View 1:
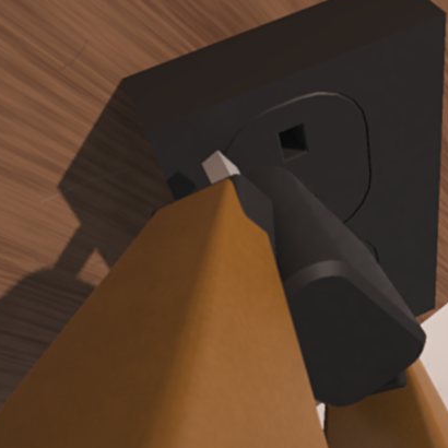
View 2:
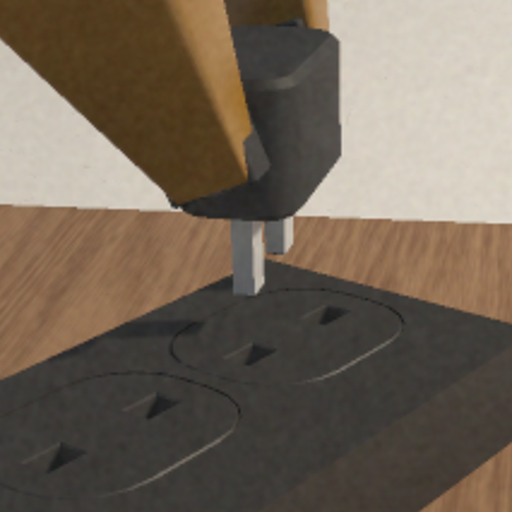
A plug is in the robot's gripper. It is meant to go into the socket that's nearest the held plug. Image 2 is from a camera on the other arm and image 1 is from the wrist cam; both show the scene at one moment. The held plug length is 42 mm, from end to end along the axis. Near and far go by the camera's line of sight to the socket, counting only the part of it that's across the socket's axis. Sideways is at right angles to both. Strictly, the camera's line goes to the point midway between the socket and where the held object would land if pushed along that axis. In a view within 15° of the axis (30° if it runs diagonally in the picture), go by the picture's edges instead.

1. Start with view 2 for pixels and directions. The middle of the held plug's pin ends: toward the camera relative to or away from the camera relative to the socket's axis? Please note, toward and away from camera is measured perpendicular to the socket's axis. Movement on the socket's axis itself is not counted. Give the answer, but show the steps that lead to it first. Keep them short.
View 2: leading end at (264, 269), socket at (289, 333)
View 1: leading end at (250, 191), socket at (300, 179)
Let g be the gap along the axis, d the offset away from view 2's camera, and s the offset to the right in view 2
s ≈ -4.1 mm
In view 2 it looks 12.3 mm out along the axis: 0.92 g + 0.4 d = 12.3
In view 1 it looks -3.7 mm out along the axis: 0.72 g - 0.64 d - 0.28 s = -3.7
Solving: g = 6.8 mm, d = 15.2 mm
Final answer: away
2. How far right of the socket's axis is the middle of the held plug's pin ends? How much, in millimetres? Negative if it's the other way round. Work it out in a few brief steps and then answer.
Leading end at (264, 269), socket at (289, 333)
Gap along the axis ≈ 6.8 mm
Pushed straight in, it lands at (266, 302)
Its miss has a component of 22.0 px left
Scale that way ≈ 5.34 px/mm
Offset = 22.0 / 5.34 = 4.1 mm
Final answer: -4.1
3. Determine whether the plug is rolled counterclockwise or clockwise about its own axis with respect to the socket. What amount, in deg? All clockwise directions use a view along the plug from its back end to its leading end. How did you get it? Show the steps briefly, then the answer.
Across its leading end, its midline runs from (254, 268) to (275, 270)
Matched to the socket, that would run from (256, 267) to (273, 271)
So it's rolled about 24° counterclockwise
Final answer: counterclockwise, 24°
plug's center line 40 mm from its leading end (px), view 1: (332, 339)
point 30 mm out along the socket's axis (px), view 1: (360, 271)
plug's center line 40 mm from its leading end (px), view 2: (257, 63)
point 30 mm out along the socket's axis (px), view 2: (284, 178)
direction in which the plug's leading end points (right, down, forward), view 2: [-0.02, 0.92, 0.39]
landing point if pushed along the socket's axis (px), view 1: (239, 172)
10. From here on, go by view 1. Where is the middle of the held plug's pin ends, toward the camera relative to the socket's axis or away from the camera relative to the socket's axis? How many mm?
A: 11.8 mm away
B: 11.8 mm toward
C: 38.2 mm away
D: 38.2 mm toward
B
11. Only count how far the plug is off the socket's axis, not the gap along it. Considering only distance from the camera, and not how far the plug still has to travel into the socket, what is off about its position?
It is too close to the camera
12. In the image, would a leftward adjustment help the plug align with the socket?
No
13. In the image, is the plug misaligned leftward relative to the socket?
Yes
